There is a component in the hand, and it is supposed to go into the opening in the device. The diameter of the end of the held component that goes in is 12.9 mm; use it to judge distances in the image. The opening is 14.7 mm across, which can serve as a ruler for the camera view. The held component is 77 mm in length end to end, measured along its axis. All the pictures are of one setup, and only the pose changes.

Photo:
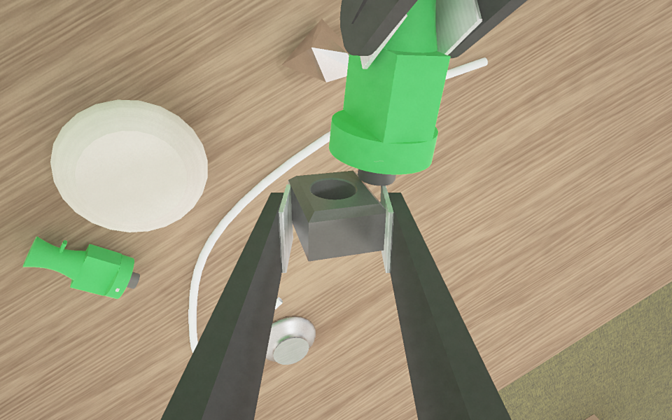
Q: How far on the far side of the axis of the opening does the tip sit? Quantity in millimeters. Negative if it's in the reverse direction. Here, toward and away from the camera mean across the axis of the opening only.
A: 8.7
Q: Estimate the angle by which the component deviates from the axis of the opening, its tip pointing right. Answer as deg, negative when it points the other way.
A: -4
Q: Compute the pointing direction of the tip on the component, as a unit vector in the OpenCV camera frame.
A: [-0.10, 0.87, 0.49]

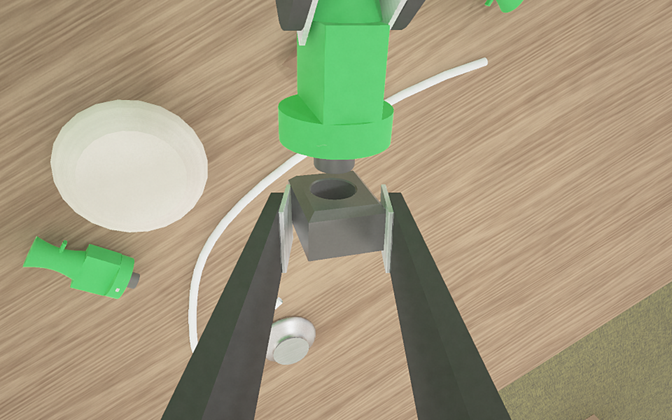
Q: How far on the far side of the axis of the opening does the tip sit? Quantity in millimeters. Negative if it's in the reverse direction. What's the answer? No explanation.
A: 0.0
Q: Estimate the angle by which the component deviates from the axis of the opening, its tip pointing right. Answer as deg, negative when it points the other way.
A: 0
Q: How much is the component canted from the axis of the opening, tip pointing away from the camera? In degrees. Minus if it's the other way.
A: 0
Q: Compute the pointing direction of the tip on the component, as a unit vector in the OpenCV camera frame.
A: [-0.03, 0.87, 0.49]

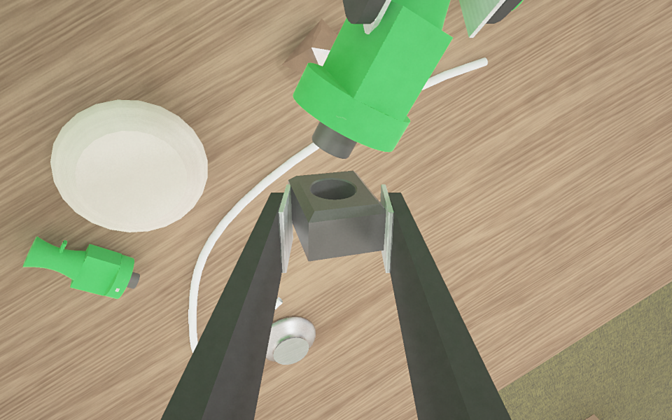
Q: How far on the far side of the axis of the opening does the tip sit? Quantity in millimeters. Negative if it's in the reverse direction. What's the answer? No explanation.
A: -1.1
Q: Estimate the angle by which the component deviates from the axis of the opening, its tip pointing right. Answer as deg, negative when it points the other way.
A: -26
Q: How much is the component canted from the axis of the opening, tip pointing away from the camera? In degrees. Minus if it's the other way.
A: -5
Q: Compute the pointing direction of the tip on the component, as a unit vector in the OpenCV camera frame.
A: [-0.47, 0.80, 0.36]

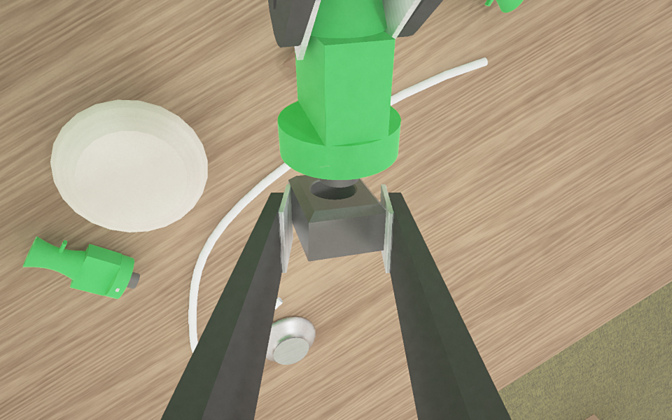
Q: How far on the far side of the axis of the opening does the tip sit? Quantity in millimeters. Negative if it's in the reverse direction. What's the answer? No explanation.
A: -7.4
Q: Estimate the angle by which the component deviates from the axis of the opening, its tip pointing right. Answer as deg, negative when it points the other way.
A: 2
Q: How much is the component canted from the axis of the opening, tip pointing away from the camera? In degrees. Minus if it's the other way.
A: 6
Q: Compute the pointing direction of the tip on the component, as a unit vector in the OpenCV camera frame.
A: [0.00, 0.81, 0.59]

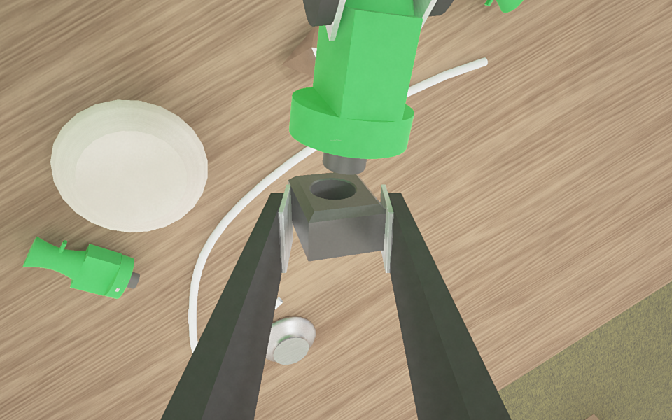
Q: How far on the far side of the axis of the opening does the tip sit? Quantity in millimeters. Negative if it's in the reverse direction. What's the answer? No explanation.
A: -7.9
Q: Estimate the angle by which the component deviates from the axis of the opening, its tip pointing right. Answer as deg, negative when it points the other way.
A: -6
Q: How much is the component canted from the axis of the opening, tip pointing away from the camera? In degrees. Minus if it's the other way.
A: -2
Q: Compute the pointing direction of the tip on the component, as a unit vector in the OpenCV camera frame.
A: [-0.13, 0.88, 0.46]

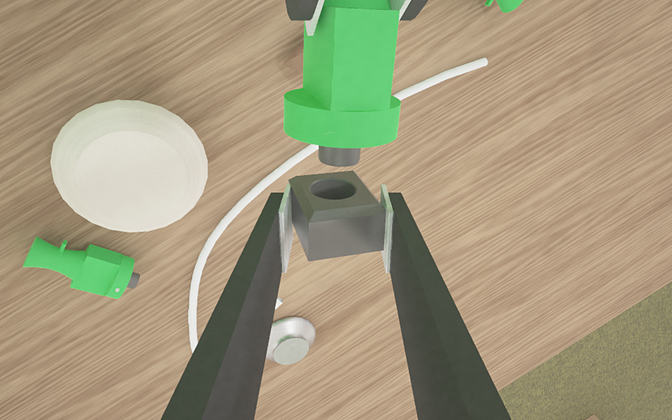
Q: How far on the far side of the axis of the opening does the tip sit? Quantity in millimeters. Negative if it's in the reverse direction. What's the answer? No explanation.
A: -1.5
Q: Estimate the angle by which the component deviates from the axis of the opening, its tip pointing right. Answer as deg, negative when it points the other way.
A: -1
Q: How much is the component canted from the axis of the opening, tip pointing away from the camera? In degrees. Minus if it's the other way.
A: -4
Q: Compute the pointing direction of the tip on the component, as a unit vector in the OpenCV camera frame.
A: [-0.05, 0.90, 0.43]

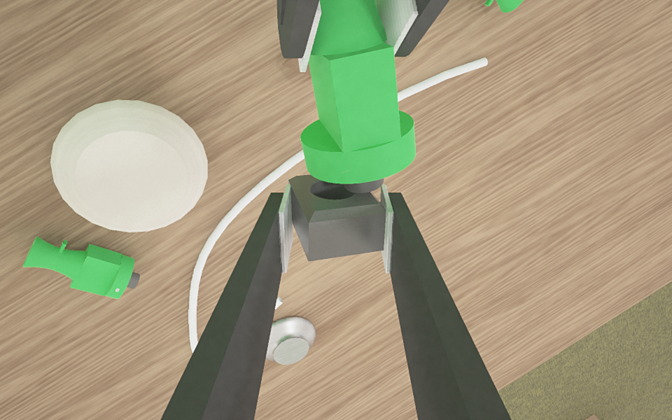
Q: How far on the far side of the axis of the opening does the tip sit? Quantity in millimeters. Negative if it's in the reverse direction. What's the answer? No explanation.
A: -0.2
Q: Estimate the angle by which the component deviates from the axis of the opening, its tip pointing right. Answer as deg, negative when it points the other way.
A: 11
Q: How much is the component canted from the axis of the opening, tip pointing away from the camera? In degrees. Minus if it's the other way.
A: 2
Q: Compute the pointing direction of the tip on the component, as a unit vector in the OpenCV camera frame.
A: [0.15, 0.85, 0.51]

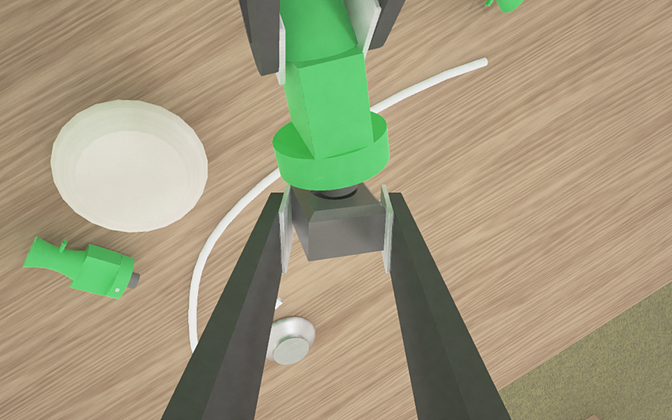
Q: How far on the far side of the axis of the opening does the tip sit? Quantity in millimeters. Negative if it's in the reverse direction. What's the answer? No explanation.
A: -2.2
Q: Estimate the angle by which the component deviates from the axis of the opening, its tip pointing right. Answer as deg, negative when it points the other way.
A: 10
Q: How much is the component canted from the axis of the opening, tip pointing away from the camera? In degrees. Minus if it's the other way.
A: 5
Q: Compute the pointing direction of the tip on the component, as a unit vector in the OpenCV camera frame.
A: [0.15, 0.82, 0.55]
